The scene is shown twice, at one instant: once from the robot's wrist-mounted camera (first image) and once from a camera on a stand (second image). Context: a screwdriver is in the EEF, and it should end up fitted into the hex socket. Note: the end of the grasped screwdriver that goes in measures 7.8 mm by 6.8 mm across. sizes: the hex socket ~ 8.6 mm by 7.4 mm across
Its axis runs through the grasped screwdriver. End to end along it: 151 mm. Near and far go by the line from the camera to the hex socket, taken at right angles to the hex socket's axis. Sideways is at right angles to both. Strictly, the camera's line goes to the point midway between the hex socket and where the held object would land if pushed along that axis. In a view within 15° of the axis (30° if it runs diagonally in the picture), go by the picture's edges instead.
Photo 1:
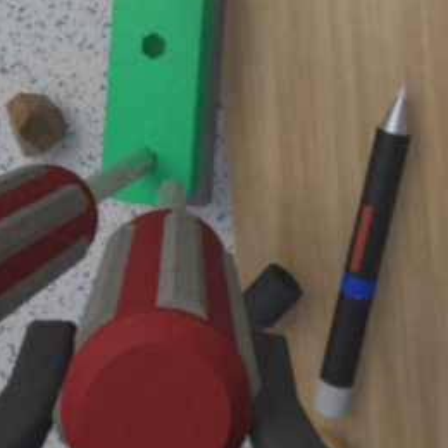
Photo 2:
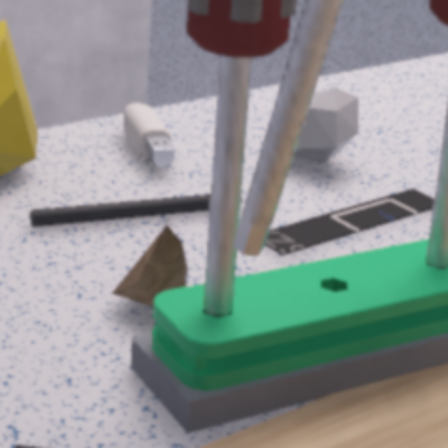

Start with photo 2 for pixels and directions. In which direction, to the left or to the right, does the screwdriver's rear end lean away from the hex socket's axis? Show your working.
Tip at (247, 248)
50 mm back along its center line: (301, 75)
If it were straight, that would be at (263, 51)
The difference has a component of 40.5 px to the right
At about 4.45 px/mm, that's 40.5 / 4.45 = 9.1 mm
Its rear end leans asin(9.1 / 50) = 10° that way, so its tip points to the left
So: right
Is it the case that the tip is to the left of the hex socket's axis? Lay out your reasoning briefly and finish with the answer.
Tip at (247, 248), hex socket at (334, 284)
Gap along the axis ≈ 25.7 mm
Pushed straight in, it lands at (240, 340)
Its miss has a component of 87.7 px to the left
Scale that way ≈ 3.82 px/mm
Offset = 87.7 / 3.82 = 23.0 mm
So: yes
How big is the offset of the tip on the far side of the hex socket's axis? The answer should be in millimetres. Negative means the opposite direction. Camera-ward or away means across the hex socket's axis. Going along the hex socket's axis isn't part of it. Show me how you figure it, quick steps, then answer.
Photo 2: tip at (247, 248), hex socket at (334, 284)
Photo 1: tip at (171, 190), hex socket at (153, 46)
Let g be the gap along the axis, d the offset away from photo 2's camera, and s the offset to the right in photo 2
s ≈ -23.0 mm
In photo 2 it looks 6.4 mm out along the axis: 0.89 g + 0.46 d + 0.02 s = 6.4
In photo 1 it looks 41.6 mm across the axis (down is positive): -0.76 d - 0.65 s = 41.6
Solving: g = 25.8 mm, d = -35.1 mm
So: -35.1
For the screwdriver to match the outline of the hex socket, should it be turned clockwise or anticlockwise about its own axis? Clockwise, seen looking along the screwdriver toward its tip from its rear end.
anticlockwise
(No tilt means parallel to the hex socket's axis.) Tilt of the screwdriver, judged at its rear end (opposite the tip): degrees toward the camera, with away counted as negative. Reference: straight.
11°
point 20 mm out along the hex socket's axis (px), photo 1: (133, 50)
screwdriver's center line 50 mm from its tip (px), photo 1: (169, 231)
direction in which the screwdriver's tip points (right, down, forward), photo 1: [-0.06, 0.00, 1.00]
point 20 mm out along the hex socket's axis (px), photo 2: (341, 218)
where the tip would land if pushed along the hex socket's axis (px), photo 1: (194, 173)
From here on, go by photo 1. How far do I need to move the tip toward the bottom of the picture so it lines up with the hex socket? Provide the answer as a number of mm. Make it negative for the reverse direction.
-41.7
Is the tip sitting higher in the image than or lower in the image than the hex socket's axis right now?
lower
